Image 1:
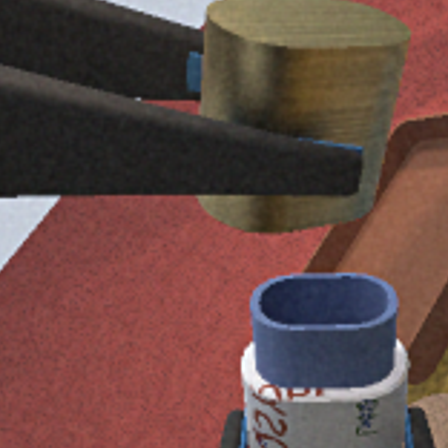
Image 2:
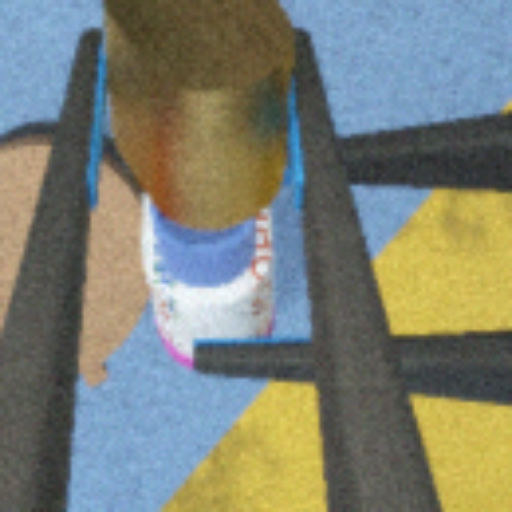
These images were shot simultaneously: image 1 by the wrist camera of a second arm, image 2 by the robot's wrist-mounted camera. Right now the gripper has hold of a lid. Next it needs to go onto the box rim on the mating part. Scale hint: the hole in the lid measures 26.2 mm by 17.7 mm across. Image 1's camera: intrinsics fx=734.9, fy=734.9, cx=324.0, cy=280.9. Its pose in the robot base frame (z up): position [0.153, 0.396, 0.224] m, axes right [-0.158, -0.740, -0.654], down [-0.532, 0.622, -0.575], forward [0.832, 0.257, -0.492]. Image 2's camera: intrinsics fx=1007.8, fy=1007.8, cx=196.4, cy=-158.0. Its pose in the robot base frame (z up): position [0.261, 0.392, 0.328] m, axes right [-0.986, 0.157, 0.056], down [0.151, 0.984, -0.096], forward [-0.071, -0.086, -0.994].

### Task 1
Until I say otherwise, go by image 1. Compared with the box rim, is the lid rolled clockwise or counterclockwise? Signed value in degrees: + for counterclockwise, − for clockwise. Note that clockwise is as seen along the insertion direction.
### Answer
30

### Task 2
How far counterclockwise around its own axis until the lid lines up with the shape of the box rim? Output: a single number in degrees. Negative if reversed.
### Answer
-30

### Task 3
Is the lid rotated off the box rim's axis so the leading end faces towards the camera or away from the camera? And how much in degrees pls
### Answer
4° away

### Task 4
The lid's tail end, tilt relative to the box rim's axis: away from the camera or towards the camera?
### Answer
towards

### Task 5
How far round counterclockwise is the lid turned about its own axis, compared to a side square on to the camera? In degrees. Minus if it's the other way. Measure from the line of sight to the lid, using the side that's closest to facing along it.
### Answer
32

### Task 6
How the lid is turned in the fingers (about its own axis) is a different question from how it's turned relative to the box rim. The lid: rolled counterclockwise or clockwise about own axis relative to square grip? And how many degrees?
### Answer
30° counterclockwise

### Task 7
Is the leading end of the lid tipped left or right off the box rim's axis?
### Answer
left

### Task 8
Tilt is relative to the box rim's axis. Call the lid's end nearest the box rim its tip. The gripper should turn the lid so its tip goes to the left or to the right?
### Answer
So the tip goes to the right.
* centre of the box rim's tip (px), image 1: [323, 299]
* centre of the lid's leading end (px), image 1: [286, 195]
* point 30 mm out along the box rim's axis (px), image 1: [320, 135]
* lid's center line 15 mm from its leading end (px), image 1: [299, 106]
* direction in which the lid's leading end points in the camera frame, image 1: [-0.15, 0.80, 0.58]
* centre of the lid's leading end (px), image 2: [195, 146]
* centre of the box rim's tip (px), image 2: [202, 177]
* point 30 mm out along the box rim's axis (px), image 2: [190, 75]
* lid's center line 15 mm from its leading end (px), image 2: [195, 75]
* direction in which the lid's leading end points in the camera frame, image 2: [0.00, 0.82, 0.57]
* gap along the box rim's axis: 20.2 mm
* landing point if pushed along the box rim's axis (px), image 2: [203, 210]
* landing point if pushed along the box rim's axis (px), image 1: [291, 300]
